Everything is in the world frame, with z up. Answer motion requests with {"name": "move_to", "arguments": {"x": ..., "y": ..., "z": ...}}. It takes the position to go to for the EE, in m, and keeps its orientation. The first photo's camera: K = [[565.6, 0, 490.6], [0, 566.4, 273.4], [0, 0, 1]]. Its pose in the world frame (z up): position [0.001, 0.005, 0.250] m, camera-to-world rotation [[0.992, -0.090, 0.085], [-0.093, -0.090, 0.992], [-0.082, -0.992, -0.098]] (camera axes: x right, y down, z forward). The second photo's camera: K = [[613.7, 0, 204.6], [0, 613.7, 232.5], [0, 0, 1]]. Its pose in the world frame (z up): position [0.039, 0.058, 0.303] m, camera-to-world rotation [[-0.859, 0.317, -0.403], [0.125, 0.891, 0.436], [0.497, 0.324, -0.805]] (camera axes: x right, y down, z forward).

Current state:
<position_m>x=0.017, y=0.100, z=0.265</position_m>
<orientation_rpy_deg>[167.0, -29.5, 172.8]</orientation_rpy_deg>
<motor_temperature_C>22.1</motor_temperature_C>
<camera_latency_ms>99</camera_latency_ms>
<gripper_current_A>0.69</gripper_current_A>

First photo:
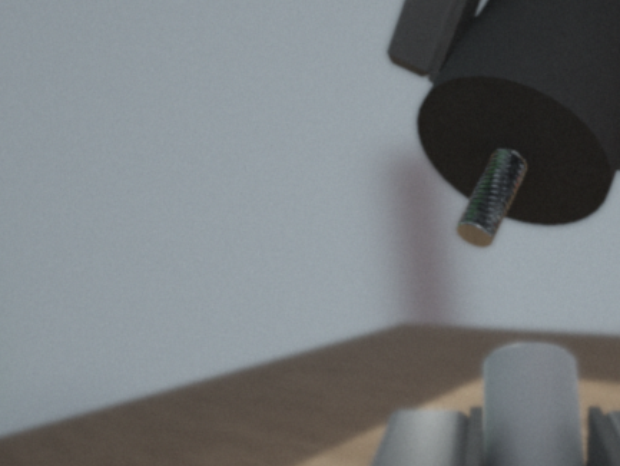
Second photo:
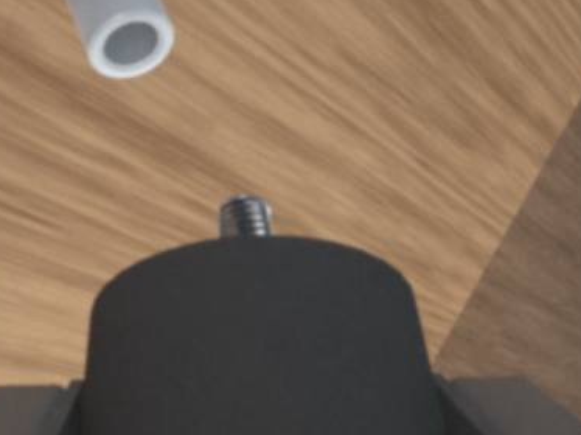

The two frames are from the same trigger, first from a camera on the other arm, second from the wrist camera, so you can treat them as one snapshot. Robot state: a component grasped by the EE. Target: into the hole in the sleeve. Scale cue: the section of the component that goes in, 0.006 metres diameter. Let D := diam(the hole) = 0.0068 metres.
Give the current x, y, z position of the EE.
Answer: x=0.017, y=0.100, z=0.265
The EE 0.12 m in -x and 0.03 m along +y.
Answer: {"name": "move_to", "arguments": {"x": -0.103, "y": 0.130, "z": 0.265}}
